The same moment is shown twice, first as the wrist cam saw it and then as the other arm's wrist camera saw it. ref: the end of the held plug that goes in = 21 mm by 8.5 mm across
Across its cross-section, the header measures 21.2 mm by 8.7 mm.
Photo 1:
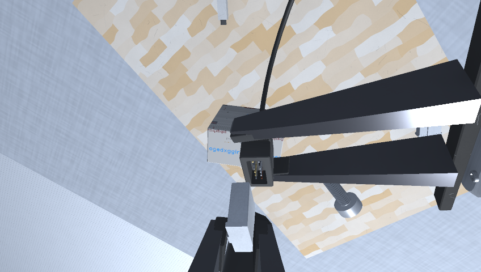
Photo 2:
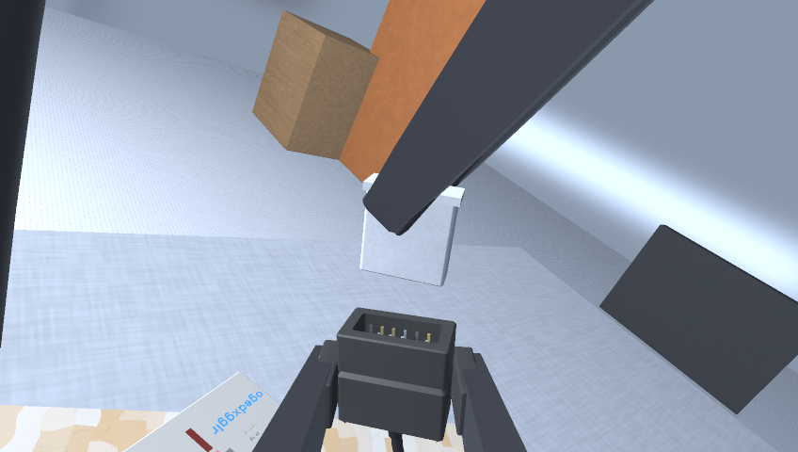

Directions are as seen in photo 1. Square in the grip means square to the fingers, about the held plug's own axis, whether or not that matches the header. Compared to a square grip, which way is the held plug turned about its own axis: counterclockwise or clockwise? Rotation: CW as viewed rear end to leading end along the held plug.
counterclockwise
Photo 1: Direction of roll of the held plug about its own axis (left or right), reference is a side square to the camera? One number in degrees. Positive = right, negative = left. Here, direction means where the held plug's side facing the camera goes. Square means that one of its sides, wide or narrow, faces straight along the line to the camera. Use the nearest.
-11
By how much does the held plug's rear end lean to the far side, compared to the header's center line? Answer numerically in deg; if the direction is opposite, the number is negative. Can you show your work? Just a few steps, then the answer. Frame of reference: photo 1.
Leading end at [243, 195]
20 mm back along its center line: [241, 234]
If it were straight, that would be at [240, 236]
The difference has a component of 1.8 px to the near side
At about 0.87 px/mm, that's 1.8 / 0.87 = 2.1 mm
Its rear end leans asin(2.1 / 20) = 6° that way, so its leading end points to the far side
Answer: -6
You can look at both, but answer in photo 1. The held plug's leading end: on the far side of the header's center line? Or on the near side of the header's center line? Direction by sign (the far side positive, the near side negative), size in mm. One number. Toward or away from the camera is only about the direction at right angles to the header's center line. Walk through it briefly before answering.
Photo 1: leading end at [243, 195], header at [257, 173]
Photo 2: leading end at [403, 271], header at [398, 327]
Let g be the gap along the axis, d the offset away from photo 1's camera, and s the offset to the right in photo 1
s ≈ -5.8 mm
In photo 1 it looks 11.1 mm out along the axis: 0.83 g + 0.55 d + 0.01 s = 11.1
In photo 2 it looks 1.1 mm across the axis (right is positive): -0.92 d - 0.39 s = 1.1
Solving: g = 12.6 mm, d = 1.3 mm
Answer: 1.3
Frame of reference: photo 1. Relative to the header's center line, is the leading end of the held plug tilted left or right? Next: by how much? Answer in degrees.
left, 1°
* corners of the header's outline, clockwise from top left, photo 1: [246, 161], [264, 160], [267, 184], [251, 184]
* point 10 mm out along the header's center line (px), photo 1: [256, 190]
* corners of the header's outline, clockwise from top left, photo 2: [362, 313], [443, 325], [437, 343], [351, 329]
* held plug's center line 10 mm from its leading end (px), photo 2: [408, 234]
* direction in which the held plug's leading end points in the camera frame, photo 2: [-0.11, 0.93, 0.36]
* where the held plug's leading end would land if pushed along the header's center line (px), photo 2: [402, 315]
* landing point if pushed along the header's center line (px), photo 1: [245, 173]
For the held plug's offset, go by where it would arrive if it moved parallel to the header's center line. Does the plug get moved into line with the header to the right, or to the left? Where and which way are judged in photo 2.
left
